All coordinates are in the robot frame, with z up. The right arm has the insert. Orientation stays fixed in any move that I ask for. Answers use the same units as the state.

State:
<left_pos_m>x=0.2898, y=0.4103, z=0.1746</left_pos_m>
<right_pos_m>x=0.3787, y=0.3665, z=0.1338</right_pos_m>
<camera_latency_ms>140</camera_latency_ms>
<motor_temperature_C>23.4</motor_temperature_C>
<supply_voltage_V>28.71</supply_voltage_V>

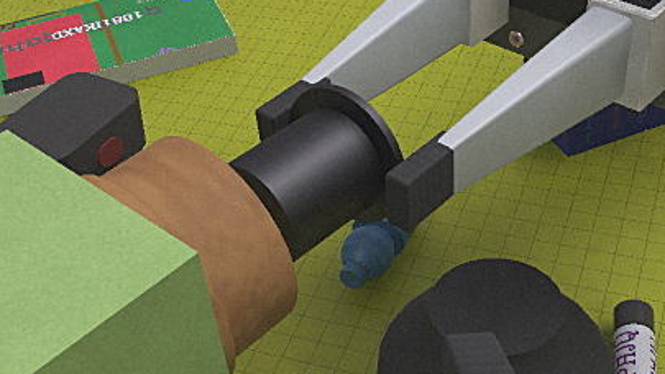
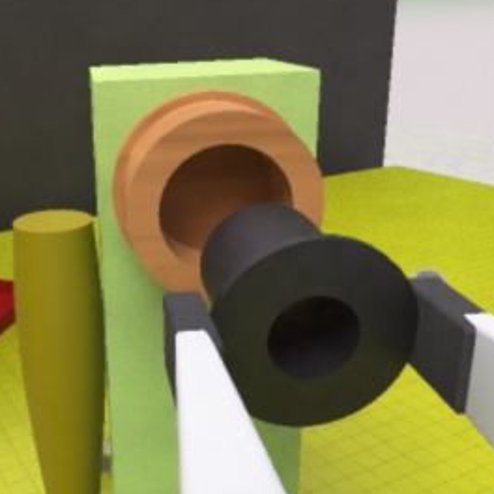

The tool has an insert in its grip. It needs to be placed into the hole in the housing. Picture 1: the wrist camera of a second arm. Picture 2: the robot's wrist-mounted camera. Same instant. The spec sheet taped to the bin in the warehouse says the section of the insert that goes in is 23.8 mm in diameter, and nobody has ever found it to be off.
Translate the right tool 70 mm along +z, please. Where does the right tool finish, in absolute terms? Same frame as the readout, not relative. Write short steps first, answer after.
Now at x=0.3787, y=0.3665, z=0.1338
Move by x=0.0000, y=0.0000, z=0.0700
x: 0.3787 + 0.0000 = 0.3787
y: 0.3665 + 0.0000 = 0.3665
z: 0.1338 + 0.0700 = 0.2038
Answer: x=0.3787, y=0.3665, z=0.2038
